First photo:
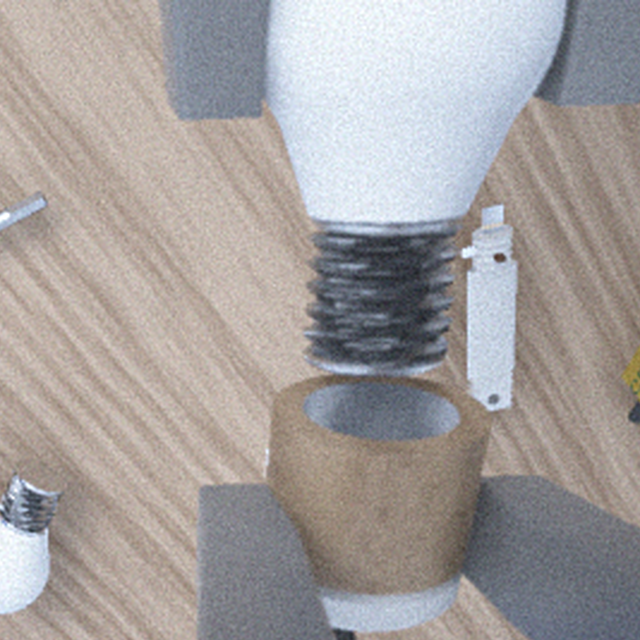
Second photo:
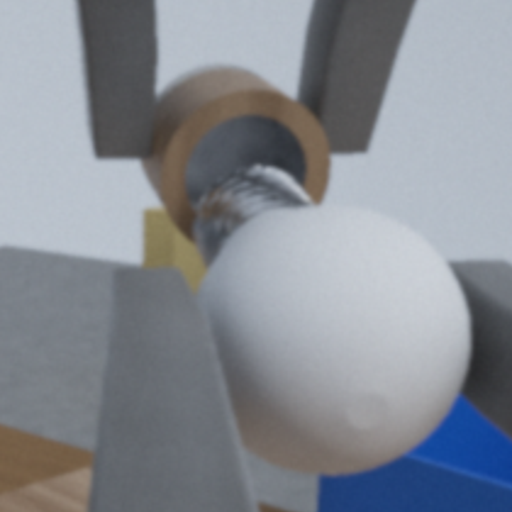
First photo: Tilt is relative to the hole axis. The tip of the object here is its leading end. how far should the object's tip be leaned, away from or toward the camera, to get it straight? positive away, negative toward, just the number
+5°

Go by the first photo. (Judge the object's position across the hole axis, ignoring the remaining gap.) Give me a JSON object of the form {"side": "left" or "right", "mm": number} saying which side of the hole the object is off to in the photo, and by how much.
{"side": "left", "mm": 1.6}

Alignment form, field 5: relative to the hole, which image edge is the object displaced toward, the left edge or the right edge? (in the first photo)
Left edge

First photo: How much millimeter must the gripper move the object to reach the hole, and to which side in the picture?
1.6 mm to the right

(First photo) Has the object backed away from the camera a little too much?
Yes

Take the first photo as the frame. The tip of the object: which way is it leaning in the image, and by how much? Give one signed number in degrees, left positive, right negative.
-3°

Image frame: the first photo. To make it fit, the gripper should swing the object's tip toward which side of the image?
Left
